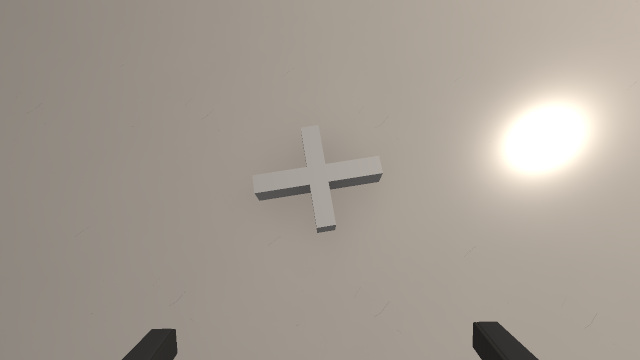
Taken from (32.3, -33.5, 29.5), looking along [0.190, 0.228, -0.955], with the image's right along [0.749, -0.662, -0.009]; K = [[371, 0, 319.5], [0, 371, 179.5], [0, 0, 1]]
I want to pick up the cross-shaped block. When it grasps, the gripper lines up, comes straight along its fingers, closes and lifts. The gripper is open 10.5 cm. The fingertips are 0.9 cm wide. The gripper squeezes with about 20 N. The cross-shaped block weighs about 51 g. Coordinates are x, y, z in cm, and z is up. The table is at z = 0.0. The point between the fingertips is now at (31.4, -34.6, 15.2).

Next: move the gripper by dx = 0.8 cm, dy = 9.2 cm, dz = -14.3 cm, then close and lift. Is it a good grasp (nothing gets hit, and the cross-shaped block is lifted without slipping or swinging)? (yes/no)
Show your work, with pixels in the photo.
Open fingertips: (186, 216) and (320, 213)
Their height above the table: 0.9 cm
Way in: a finger hits the cross-shaped block at (323, 224).
Answer: no

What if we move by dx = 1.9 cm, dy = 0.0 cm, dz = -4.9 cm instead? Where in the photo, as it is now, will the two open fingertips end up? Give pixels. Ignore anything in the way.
(246, 301) and (459, 296)

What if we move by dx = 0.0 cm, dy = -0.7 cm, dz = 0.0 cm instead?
(188, 356) and (487, 350)
